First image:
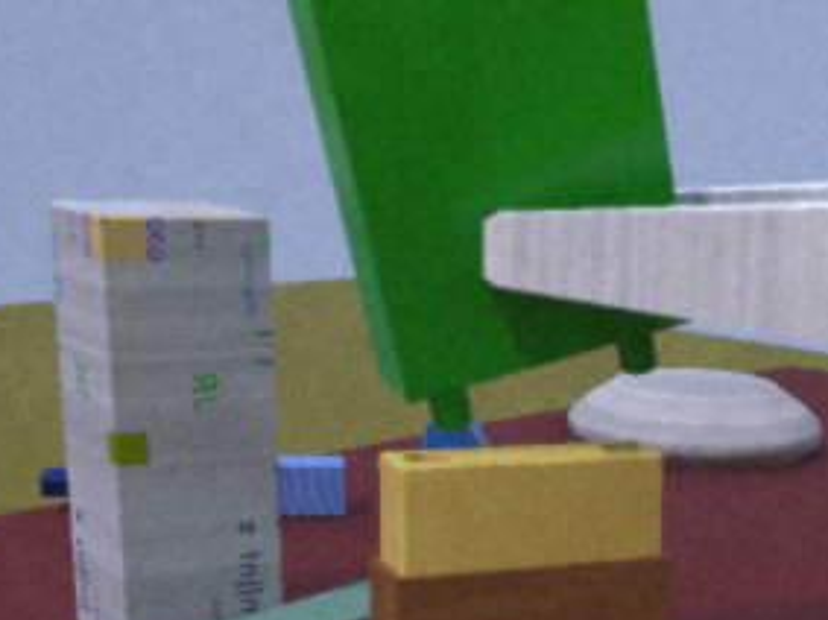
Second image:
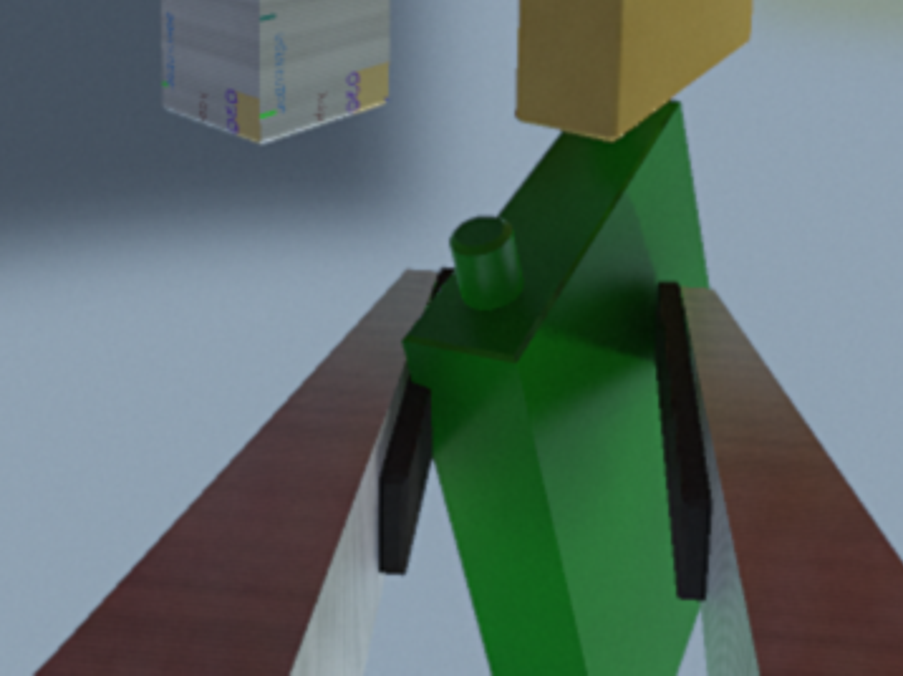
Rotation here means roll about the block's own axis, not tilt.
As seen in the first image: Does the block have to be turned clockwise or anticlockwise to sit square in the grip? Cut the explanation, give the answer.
clockwise
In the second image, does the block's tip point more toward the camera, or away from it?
toward
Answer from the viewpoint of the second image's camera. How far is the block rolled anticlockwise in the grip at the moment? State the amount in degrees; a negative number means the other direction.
-22
